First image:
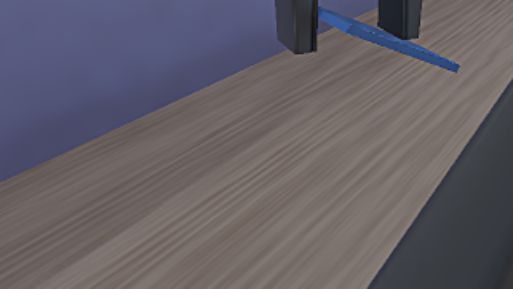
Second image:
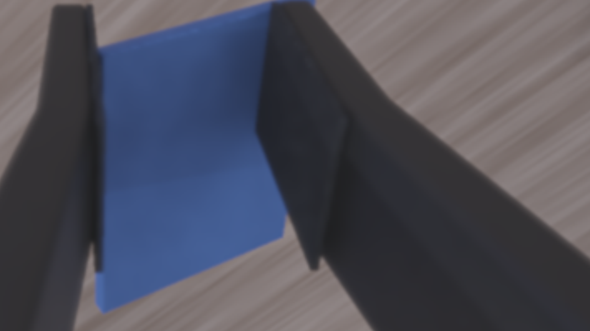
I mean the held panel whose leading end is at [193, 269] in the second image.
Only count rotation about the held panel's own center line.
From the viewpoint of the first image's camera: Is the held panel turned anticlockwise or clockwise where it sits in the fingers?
Clockwise

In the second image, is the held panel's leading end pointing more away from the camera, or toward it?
Away

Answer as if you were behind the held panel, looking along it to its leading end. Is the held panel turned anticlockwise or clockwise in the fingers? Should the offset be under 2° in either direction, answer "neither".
Anticlockwise
